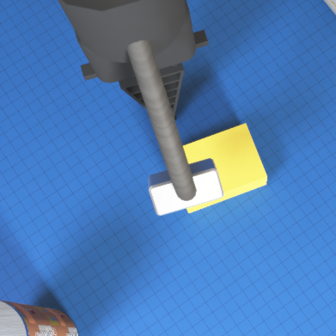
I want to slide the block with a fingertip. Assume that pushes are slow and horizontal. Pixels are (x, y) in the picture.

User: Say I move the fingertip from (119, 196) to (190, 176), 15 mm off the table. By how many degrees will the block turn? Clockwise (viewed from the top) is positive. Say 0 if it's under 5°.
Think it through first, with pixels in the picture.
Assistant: In the picture, it goes mostly right.
The center of mass is at (217, 168).
The push's line passes through the center of mass.
Pushing right, through the center of mass, slides it with almost no turn.
Answer: 0
